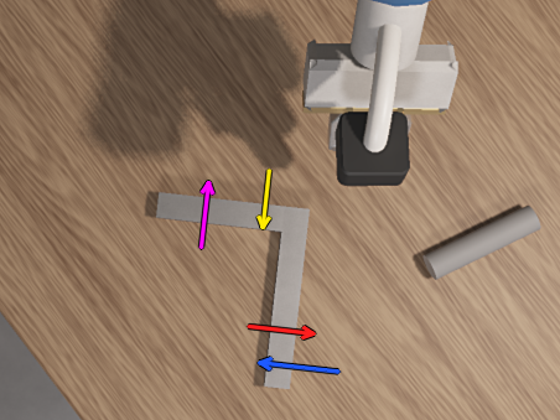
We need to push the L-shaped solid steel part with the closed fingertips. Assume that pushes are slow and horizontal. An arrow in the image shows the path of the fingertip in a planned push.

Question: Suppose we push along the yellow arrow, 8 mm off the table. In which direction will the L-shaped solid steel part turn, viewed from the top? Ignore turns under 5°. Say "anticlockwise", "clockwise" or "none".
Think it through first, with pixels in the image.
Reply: The push goes from (269, 170) to (262, 227).
In the image, it goes mostly down.
The center of mass is at (259, 262).
The push's line passes through the center of mass.
Pushing down, through the center of mass, slides it with almost no turn.
Answer: none
